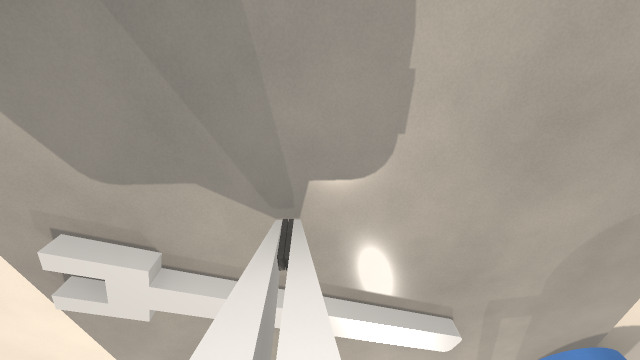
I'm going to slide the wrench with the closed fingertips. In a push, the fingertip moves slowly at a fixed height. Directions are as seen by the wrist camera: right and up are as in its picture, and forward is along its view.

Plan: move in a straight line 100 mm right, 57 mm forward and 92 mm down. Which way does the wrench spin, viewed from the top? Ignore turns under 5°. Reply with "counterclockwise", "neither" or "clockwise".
clockwise

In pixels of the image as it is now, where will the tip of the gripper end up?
[454, 349]
